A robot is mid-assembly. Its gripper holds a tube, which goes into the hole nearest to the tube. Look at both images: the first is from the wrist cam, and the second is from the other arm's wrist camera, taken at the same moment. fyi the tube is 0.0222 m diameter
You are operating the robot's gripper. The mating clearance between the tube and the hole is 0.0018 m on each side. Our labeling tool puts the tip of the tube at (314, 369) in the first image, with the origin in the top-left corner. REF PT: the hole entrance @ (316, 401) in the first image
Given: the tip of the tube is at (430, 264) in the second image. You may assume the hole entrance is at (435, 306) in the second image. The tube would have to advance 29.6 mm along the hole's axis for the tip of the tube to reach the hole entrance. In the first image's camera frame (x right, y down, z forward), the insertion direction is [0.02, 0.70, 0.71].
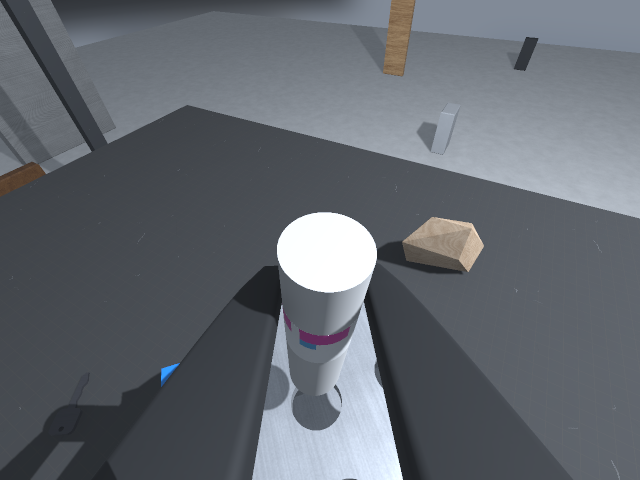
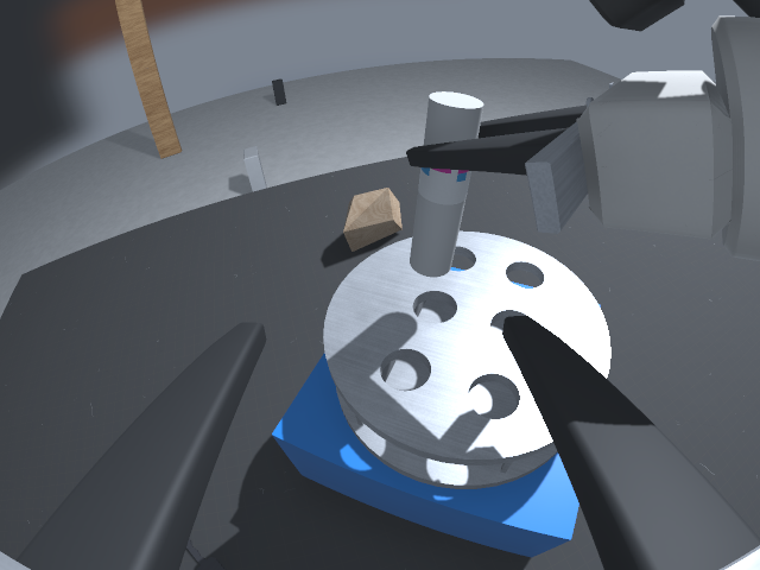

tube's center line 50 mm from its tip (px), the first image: (319, 321)
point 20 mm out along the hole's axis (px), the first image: (315, 387)
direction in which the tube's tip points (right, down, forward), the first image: [-0.04, 0.63, 0.78]
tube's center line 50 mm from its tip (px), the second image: (444, 180)
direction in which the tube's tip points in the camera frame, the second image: [-0.05, 0.70, 0.71]
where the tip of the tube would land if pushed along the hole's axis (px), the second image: (429, 303)
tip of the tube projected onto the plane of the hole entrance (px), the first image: (316, 392)
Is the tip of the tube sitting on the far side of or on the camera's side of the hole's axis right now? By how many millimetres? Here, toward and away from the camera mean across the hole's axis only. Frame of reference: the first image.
far side, 4 mm
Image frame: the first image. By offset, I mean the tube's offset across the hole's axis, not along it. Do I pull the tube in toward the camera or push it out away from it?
Pull it in toward the camera, 4 mm.
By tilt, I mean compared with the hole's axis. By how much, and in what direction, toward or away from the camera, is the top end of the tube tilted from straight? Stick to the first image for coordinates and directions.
6° toward the camera
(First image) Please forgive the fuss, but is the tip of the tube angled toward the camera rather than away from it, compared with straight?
No
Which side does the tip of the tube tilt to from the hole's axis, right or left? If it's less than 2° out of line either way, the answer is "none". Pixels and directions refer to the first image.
left
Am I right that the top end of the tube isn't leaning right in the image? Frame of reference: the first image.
No
